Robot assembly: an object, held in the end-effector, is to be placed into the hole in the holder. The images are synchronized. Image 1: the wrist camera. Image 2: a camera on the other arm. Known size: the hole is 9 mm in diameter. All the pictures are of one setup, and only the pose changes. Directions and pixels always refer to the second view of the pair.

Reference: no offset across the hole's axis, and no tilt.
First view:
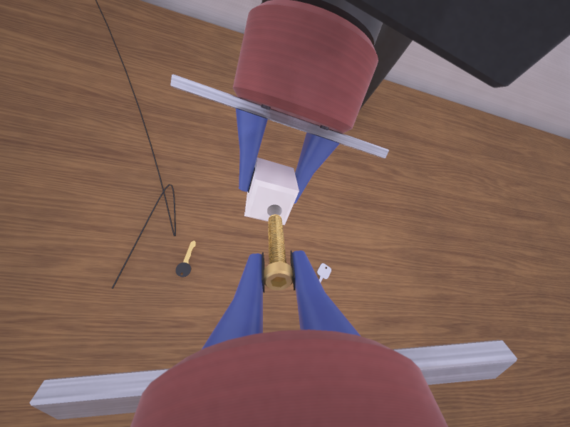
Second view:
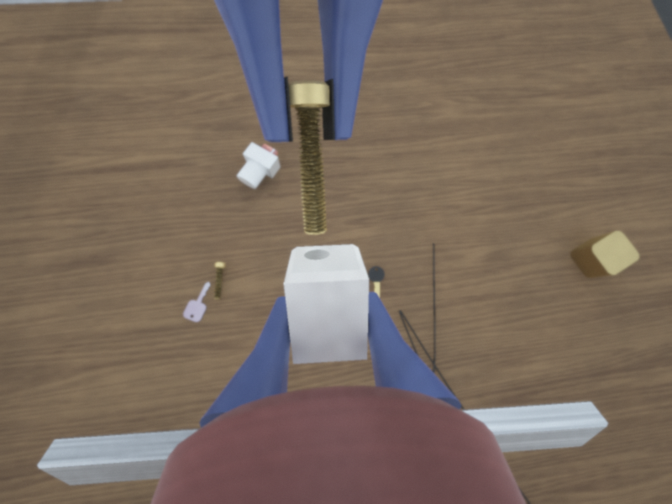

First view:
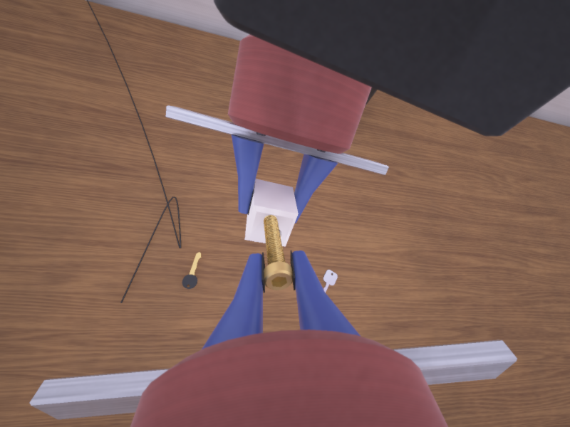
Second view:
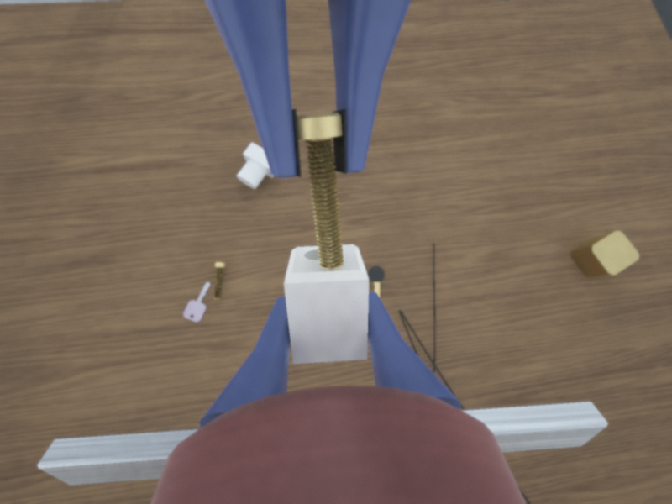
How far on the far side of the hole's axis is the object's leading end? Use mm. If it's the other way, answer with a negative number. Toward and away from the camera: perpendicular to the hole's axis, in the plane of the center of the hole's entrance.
-9.8

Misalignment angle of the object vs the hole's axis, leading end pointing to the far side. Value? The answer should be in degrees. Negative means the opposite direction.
1

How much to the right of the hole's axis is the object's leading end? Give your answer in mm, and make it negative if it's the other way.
4.9

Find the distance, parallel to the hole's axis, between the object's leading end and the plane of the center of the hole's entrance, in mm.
0.4 mm

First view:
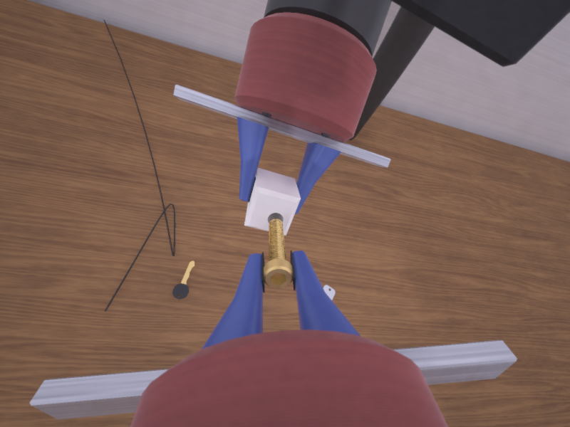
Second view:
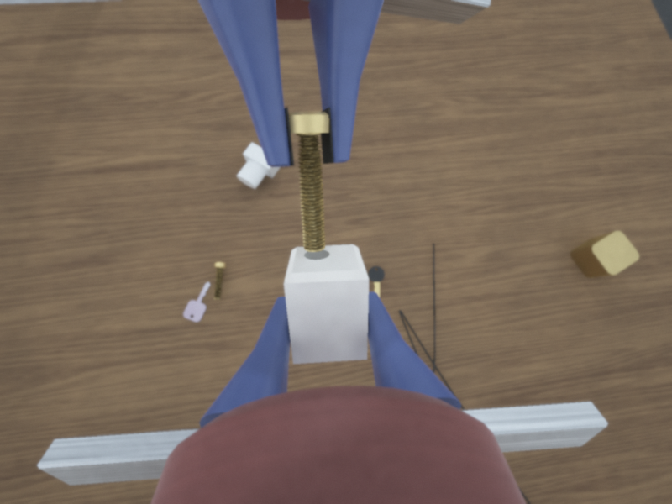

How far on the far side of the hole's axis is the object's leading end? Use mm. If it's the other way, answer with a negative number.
2.1

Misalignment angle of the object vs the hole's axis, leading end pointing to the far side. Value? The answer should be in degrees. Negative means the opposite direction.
0

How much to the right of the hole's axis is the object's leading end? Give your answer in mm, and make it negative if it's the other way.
-0.7

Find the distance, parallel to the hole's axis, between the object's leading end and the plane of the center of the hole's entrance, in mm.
1.6 mm

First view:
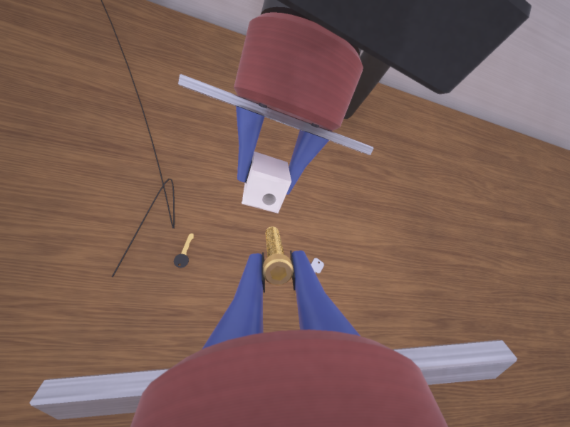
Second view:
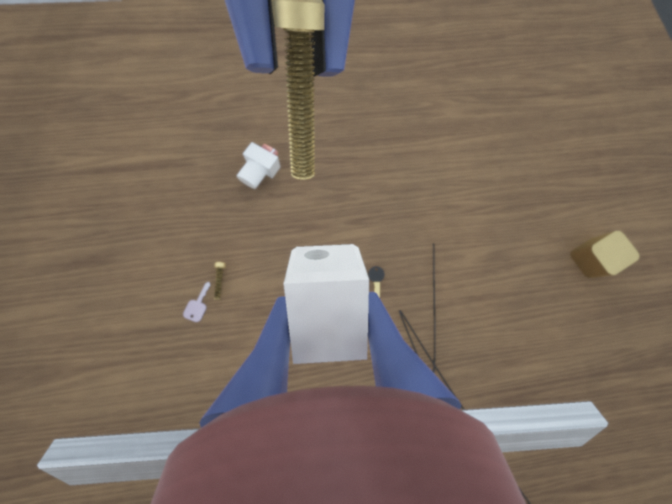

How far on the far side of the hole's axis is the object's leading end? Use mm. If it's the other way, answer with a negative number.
5.4

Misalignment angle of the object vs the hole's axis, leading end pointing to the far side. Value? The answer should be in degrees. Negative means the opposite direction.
17

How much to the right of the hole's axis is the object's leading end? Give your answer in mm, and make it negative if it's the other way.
-3.0

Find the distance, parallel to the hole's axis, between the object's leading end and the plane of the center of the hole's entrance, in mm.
26.8 mm

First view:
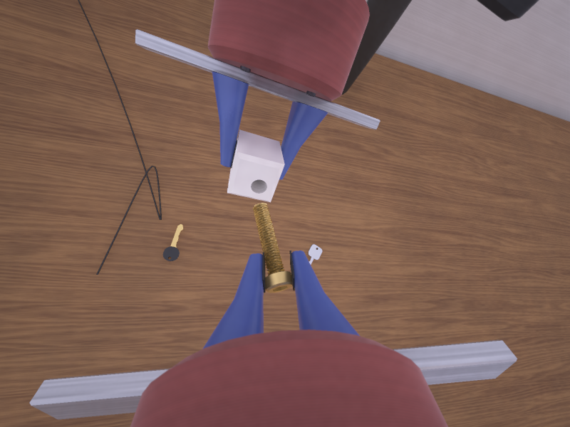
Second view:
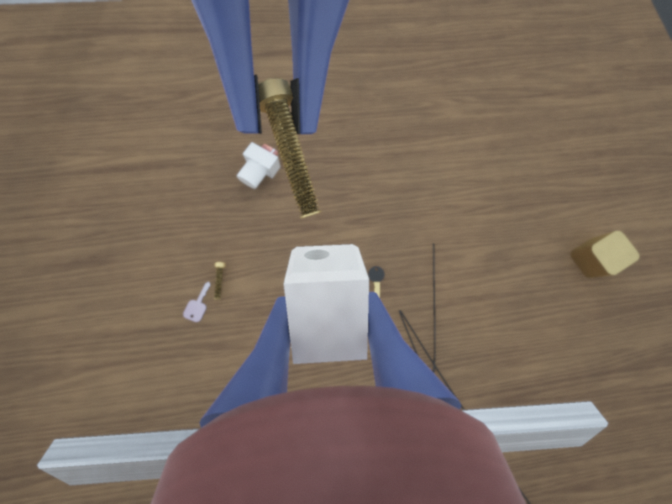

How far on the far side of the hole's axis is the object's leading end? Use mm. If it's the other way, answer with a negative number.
3.9

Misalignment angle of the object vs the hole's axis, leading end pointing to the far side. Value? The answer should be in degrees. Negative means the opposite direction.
-16

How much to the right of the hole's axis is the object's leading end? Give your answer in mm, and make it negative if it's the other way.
-1.2

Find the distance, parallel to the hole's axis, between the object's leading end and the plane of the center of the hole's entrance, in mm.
13.3 mm
